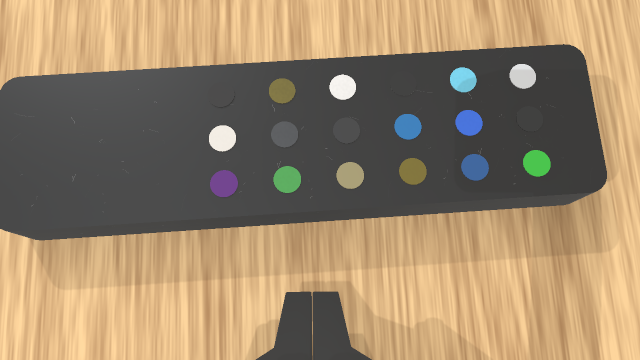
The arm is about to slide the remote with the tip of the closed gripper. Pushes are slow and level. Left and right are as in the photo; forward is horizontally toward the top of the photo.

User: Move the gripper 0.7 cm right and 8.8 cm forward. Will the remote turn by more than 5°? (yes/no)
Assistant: yes

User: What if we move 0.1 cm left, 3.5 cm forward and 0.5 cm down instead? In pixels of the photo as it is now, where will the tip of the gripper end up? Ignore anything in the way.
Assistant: (310, 191)

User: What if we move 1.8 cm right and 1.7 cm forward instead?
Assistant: (382, 253)
